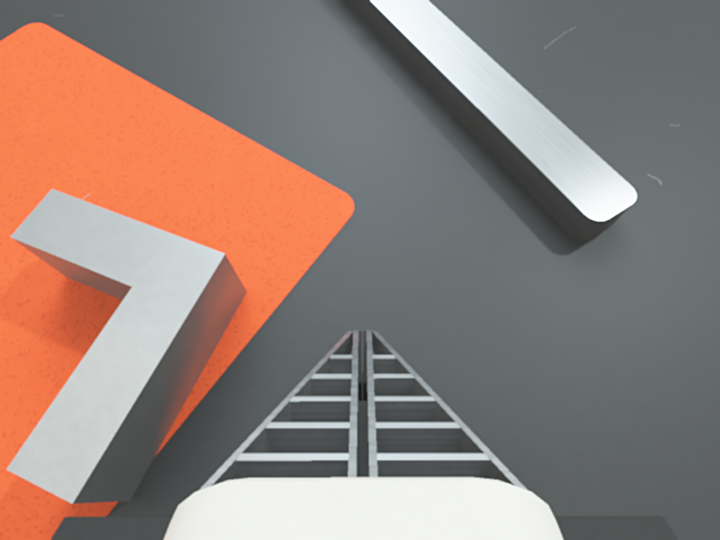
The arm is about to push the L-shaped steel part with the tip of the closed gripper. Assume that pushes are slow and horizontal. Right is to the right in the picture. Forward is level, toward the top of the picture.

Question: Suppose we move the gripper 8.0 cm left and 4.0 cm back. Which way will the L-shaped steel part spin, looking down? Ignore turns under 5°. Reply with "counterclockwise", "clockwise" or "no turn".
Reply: clockwise

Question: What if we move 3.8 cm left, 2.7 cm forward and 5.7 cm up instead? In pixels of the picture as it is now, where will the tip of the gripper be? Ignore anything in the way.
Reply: (200, 154)
